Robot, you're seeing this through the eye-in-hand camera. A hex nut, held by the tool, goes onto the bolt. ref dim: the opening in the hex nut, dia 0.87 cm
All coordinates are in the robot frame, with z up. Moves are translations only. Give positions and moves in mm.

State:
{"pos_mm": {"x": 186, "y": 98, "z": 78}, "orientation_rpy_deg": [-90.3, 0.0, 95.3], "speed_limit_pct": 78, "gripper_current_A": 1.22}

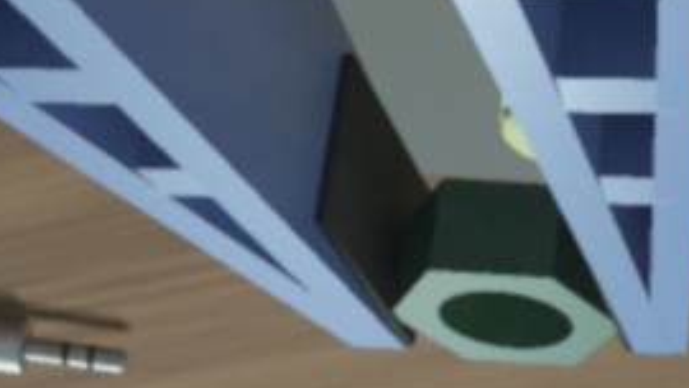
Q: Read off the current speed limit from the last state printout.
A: 78%
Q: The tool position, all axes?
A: {"x": 186, "y": 98, "z": 78}
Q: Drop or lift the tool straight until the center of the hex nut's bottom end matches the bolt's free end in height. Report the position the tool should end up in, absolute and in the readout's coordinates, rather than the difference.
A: {"x": 186, "y": 98, "z": 71}
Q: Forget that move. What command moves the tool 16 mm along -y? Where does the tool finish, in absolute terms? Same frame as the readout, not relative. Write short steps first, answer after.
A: Now at {"x": 186, "y": 98, "z": 78}
Move by {"x": 0, "y": -16, "z": 0}
x: 186 + 0 = 186
y: 98 - 16 = 82
z: 78 + 0 = 78
So: {"x": 186, "y": 82, "z": 78}
